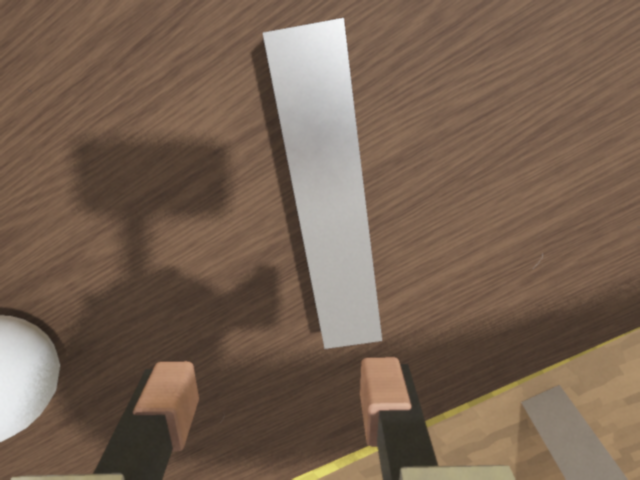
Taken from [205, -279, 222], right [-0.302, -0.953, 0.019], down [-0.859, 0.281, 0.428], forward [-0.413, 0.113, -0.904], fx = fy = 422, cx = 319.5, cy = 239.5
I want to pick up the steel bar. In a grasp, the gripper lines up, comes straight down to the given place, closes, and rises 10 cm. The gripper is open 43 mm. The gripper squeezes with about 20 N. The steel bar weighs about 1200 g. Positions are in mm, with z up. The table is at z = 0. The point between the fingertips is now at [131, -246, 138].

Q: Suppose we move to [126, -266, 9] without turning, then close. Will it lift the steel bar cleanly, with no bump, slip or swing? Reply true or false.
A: true
